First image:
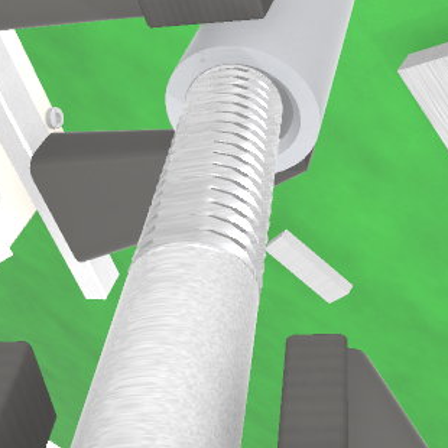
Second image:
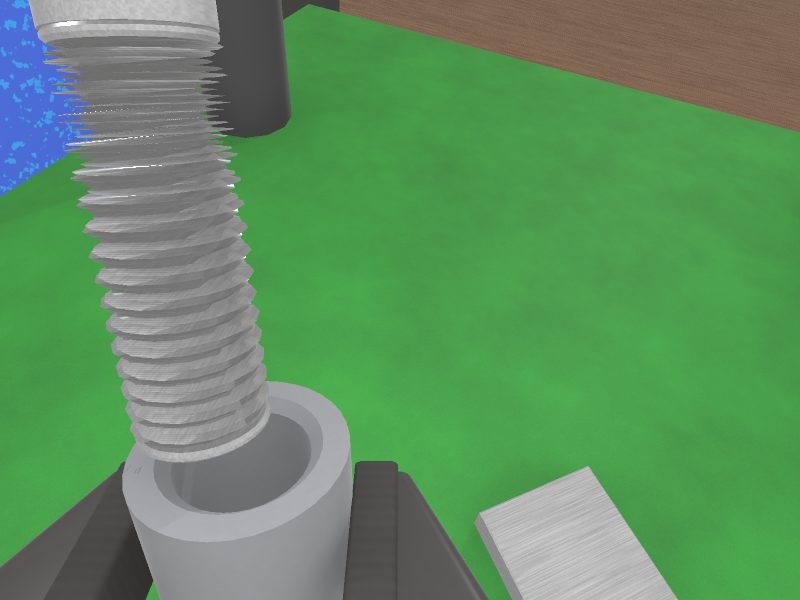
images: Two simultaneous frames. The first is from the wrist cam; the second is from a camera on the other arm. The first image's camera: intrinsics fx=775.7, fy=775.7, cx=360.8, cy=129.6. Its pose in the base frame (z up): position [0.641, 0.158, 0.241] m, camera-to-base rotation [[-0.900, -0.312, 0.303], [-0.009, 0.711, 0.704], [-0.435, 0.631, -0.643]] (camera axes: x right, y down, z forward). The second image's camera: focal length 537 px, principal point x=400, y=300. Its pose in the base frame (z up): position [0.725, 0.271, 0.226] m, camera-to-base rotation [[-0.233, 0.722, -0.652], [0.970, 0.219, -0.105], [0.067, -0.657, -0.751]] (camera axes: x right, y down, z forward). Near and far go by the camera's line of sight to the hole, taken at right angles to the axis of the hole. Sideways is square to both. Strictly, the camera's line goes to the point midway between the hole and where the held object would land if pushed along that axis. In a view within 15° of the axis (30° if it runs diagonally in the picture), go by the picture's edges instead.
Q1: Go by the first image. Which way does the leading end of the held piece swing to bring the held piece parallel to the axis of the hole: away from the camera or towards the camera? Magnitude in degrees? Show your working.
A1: If it were straight, the held piece would be seen about 38° from end-on
It's seen about 32° from end-on
Its rear end leans 38 - 32 = 6° towards the camera, so its leading end points away from the camera
Final answer: 6 degrees towards

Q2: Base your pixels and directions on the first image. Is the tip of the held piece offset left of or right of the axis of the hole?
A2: left

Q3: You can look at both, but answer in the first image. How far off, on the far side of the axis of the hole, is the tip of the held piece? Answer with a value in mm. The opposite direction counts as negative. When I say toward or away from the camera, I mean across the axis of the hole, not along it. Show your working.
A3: The first image: leading end at x=235, y=104, hole at x=242, y=114
The second image: leading end at x=206, y=424, hole at x=241, y=447
Let g be the gap along the axis, d the offset away from the first image's camera, and s the offset to the right in the first image
s ≈ -1.7 mm
In the first image it looks -1.0 mm out along the axis: 0.62 g + 0.78 d + 0.01 s = -1.0
In the second image it looks 3.6 mm out along the axis: 0.75 g - 0.55 d + 0.38 s = 3.6
Solving: g = 3.0 mm, d = -3.6 mm
Final answer: -3.6

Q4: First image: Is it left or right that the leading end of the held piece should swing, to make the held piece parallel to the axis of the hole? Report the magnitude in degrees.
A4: 6 degrees right
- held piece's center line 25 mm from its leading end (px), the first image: x=213, y=200
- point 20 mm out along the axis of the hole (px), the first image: x=210, y=191
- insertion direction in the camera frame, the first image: [0.12, -0.59, 0.80]
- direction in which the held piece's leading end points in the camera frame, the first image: [-0.02, -0.55, 0.84]
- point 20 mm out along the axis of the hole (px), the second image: x=214, y=305
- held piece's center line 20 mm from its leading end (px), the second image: x=176, y=266
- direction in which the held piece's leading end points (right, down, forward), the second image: [0.03, 0.94, 0.35]
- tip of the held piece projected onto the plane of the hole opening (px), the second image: x=210, y=443
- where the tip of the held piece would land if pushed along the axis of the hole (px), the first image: x=239, y=94

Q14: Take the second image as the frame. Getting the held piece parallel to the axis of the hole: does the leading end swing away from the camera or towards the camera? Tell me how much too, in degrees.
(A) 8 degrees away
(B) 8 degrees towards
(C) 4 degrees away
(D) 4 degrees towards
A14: A

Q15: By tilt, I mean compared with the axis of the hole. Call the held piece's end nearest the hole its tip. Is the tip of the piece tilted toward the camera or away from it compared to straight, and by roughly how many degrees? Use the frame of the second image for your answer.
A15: Toward the camera, 8°
